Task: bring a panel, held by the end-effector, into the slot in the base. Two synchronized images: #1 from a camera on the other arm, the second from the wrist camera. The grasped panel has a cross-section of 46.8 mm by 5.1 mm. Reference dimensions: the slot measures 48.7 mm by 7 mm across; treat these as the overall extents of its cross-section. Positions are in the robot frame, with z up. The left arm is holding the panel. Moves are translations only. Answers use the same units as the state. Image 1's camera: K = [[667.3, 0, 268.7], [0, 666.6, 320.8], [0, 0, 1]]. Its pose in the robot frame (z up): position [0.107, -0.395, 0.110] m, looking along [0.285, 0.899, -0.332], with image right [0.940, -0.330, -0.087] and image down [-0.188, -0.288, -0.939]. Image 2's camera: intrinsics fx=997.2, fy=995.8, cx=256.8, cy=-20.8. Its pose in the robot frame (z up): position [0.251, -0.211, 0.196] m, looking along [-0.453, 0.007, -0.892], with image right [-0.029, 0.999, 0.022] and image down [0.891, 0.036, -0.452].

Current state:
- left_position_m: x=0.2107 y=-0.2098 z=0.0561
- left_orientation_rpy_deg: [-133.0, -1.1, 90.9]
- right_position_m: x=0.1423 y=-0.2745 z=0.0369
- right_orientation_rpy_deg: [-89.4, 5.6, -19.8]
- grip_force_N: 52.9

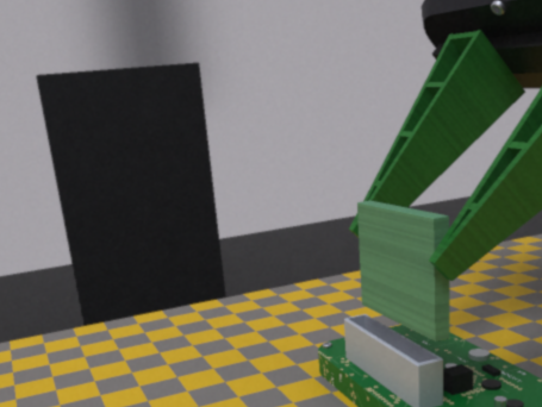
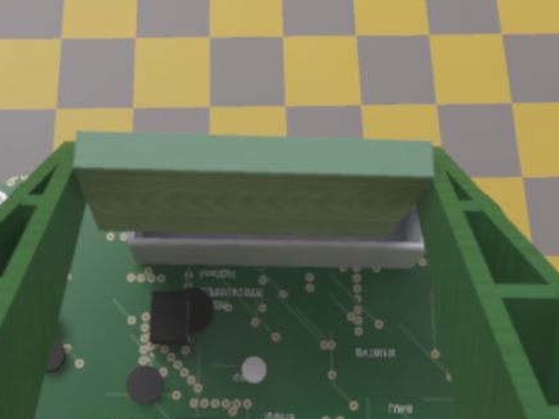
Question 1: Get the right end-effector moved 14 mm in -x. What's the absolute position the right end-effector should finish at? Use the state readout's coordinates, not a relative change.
x=0.1283 y=-0.2745 z=0.0369
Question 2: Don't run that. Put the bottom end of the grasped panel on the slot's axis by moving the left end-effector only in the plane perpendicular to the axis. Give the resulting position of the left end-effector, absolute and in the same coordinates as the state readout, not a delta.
x=0.2089 y=-0.2039 z=0.0561
